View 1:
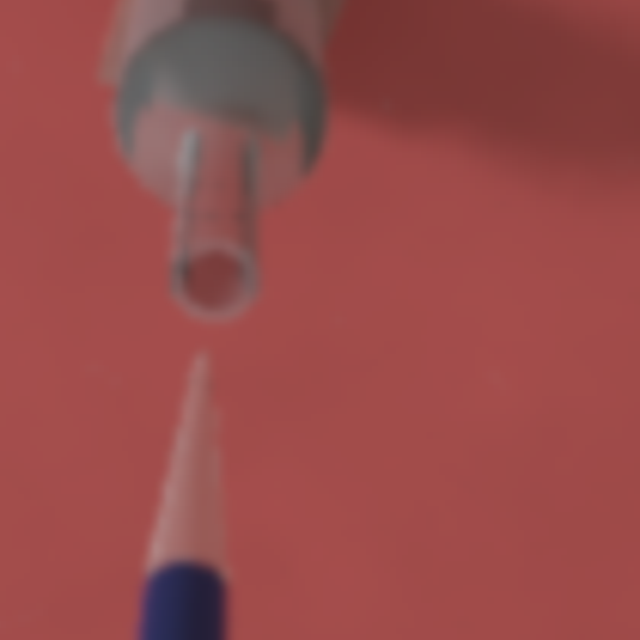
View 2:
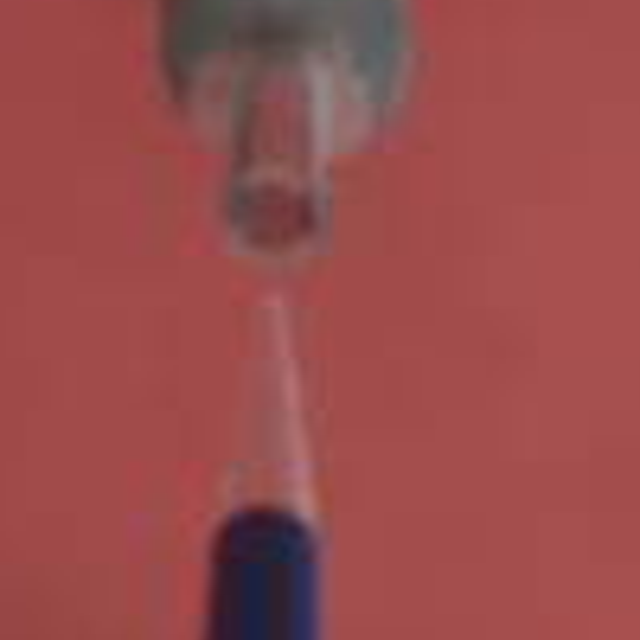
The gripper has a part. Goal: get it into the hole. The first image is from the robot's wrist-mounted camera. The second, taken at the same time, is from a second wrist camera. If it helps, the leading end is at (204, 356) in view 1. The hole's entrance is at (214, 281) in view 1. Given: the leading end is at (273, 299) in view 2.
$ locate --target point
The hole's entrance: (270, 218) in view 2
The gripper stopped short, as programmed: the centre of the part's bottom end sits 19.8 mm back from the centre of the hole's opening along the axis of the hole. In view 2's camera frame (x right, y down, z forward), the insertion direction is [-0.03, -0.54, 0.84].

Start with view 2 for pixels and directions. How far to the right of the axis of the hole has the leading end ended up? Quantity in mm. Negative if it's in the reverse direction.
1
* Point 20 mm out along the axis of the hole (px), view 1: (211, 358)
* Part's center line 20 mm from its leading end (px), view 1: (197, 451)
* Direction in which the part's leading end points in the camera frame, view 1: [0.00, -0.52, 0.86]
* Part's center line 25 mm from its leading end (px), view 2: (268, 426)
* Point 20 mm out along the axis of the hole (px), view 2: (264, 300)
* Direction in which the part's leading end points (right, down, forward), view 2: [-0.04, -0.53, 0.85]
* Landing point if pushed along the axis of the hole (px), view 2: (278, 218)
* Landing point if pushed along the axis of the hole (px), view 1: (208, 280)
